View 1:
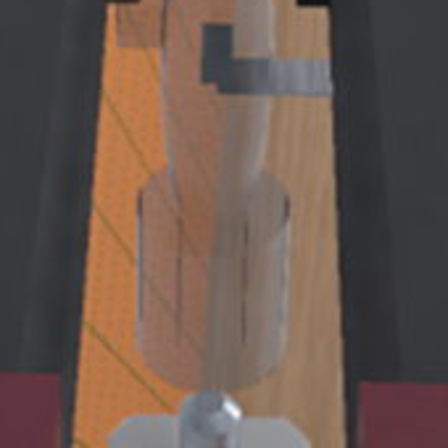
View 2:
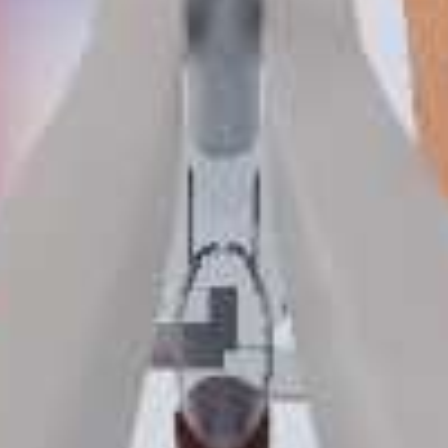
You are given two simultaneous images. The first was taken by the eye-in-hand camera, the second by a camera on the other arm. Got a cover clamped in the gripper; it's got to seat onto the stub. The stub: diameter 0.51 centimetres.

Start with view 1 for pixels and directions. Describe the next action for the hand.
It's lined up and straight, so guide it straight on.
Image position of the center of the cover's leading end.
[210, 341]
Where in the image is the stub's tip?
[209, 401]
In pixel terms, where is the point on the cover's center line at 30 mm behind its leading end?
[217, 43]
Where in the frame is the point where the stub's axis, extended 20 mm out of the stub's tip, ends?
[212, 214]
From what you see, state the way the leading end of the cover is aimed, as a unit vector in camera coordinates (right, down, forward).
[-0.01, 0.89, 0.45]
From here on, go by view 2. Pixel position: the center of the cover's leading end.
[223, 182]
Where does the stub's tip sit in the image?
[223, 136]
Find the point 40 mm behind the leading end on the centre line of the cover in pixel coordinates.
[223, 411]
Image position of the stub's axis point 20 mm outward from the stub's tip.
[223, 268]
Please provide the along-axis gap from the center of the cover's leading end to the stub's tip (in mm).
7 mm
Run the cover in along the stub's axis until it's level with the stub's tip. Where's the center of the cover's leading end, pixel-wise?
[223, 135]
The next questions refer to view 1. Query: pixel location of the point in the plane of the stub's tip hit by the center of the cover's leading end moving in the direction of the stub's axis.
[209, 401]
